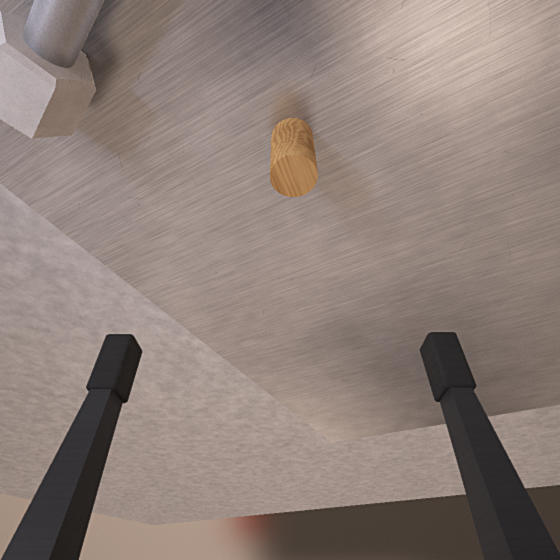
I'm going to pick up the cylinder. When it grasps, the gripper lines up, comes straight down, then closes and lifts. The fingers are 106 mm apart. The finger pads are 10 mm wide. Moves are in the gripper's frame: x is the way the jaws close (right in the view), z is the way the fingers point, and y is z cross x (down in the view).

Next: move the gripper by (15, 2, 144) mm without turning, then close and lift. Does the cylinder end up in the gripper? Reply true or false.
true

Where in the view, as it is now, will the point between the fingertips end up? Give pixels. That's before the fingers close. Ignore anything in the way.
(304, 153)

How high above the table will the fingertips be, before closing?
22 mm
